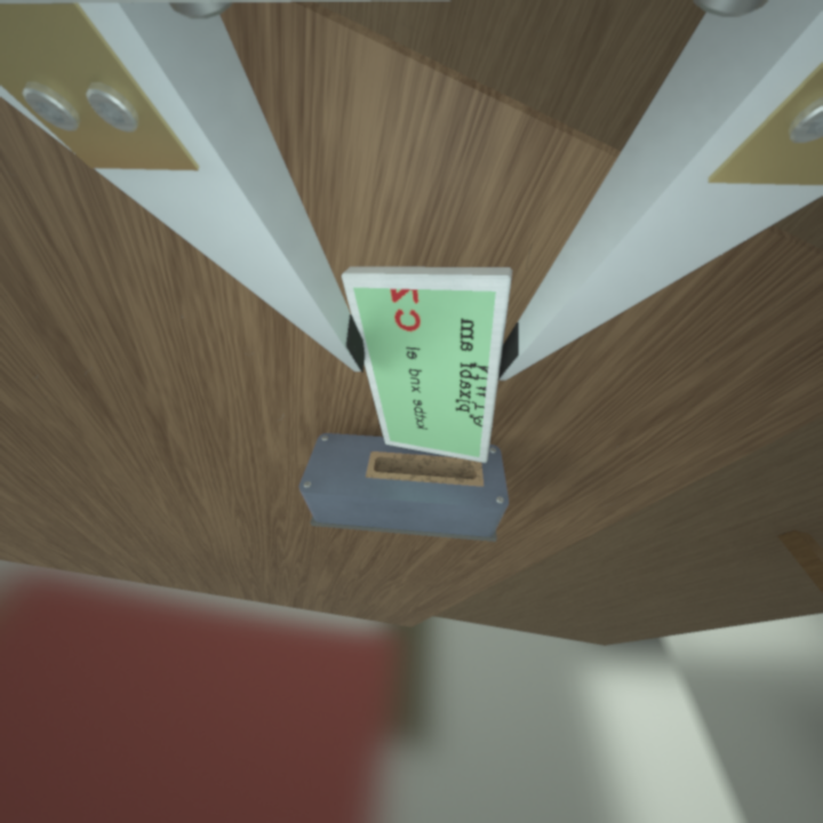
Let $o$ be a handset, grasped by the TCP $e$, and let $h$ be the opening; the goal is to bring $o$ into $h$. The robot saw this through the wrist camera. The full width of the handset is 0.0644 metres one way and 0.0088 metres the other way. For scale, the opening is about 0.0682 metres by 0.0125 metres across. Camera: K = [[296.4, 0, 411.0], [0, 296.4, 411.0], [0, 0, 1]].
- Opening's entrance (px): (424, 467)
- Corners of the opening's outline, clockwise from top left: (375, 456), (475, 463), (476, 479), (372, 471)
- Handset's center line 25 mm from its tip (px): (433, 421)
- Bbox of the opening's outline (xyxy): [372, 456, 476, 479]
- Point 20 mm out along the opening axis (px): (426, 449)
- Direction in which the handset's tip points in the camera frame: [0.10, 0.70, 0.70]
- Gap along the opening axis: 19.3 mm
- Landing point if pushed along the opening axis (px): (433, 466)
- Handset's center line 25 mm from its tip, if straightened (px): (437, 420)

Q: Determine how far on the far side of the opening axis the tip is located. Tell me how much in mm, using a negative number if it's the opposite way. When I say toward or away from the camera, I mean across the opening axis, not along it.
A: +1.9

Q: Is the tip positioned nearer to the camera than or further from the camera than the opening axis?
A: Further

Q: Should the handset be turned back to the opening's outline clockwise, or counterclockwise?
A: counterclockwise

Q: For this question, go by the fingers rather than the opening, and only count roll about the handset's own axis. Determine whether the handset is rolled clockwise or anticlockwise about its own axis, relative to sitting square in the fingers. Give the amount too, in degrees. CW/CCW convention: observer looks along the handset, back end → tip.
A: Clockwise, 13°

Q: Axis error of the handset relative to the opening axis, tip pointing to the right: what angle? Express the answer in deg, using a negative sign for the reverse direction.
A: +6

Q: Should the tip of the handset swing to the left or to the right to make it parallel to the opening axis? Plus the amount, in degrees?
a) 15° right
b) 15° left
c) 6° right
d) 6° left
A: d
